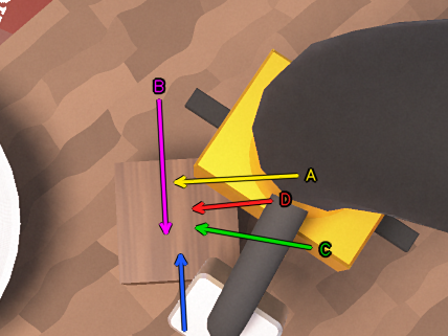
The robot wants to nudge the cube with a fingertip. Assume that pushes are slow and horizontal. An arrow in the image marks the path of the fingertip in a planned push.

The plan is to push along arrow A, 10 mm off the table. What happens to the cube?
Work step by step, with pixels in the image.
The push goes from [297, 175] to [176, 182].
In the image, it goes mostly left.
The center of mass is at [178, 224].
The push's line passes above the center of mass.
Pushing left, above the center of mass, turns it counterclockwise.
Answer: It slides, and turns counterclockwise by about 50° (seen from above).
